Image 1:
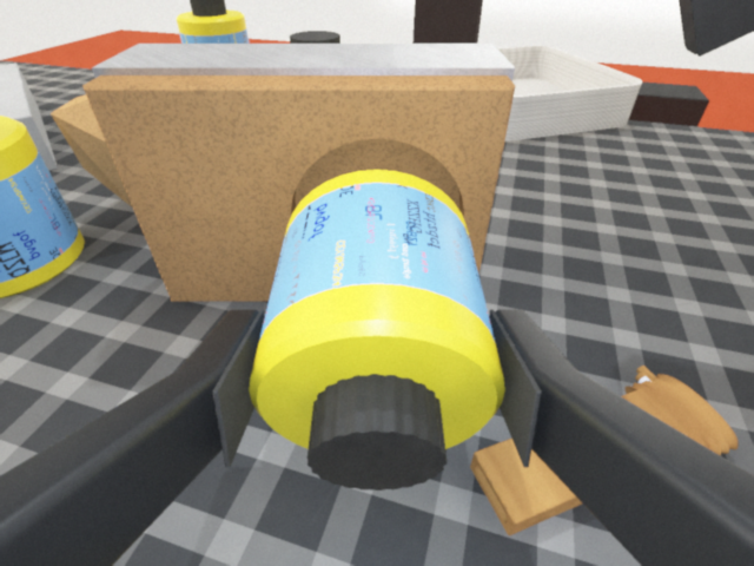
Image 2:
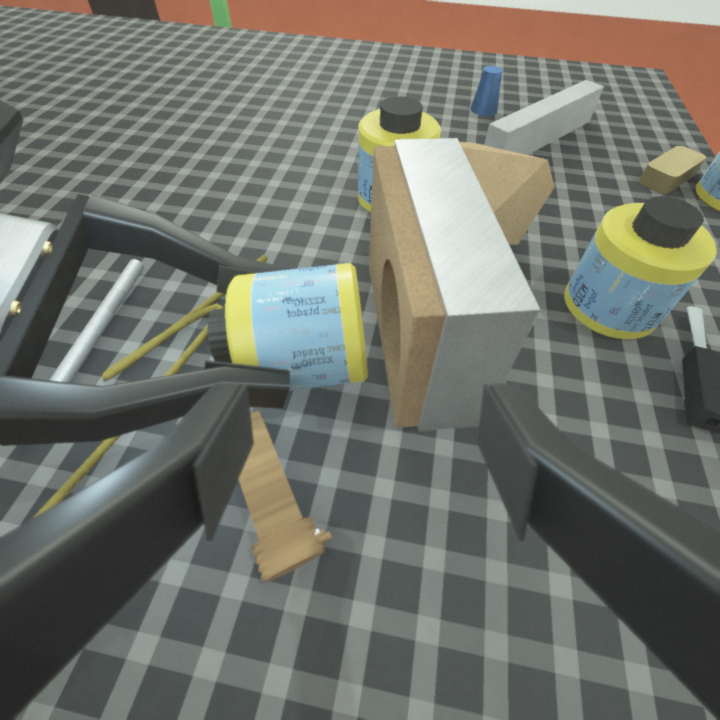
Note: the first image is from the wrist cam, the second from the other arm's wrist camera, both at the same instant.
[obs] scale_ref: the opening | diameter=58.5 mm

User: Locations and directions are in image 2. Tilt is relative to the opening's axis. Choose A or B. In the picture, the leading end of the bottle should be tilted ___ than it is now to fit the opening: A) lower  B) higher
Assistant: A
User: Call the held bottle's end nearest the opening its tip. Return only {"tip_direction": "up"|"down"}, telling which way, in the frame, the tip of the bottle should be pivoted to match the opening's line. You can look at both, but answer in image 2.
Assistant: {"tip_direction": "down"}
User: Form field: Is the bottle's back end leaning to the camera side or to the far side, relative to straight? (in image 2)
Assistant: The back end leans 3° to the far side.
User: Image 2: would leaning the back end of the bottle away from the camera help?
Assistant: no
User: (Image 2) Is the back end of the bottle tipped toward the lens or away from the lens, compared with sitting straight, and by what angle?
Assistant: Away from the lens, 3°
